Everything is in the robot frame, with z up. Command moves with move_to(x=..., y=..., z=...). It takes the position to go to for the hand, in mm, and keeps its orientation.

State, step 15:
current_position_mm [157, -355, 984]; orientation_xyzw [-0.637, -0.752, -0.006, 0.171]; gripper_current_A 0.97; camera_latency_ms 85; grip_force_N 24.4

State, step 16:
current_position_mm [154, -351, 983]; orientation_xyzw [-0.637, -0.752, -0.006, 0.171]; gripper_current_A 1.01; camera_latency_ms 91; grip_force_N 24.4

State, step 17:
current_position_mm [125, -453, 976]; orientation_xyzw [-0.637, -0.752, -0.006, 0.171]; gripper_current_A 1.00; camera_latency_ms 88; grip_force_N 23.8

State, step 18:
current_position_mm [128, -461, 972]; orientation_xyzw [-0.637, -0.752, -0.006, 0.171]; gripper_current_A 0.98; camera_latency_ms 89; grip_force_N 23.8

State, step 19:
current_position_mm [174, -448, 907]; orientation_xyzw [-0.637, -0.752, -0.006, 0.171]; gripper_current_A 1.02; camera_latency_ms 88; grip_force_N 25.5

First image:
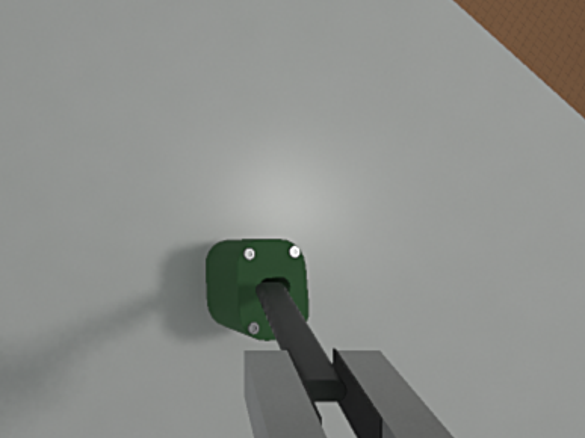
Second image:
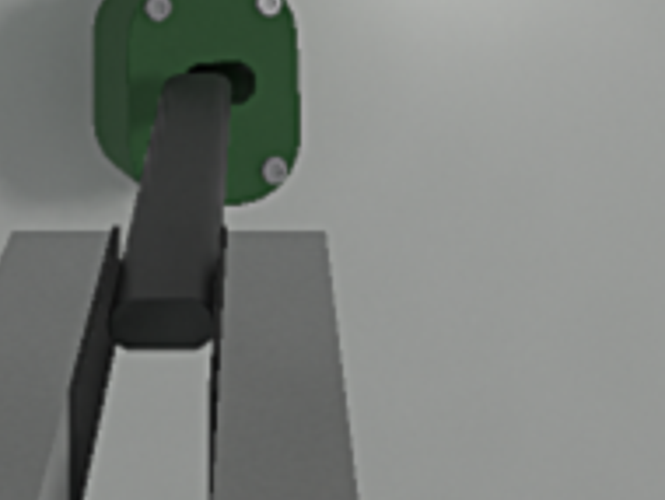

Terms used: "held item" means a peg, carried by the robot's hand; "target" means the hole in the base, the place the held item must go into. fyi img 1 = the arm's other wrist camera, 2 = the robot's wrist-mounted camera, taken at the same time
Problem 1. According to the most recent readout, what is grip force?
25.5 N
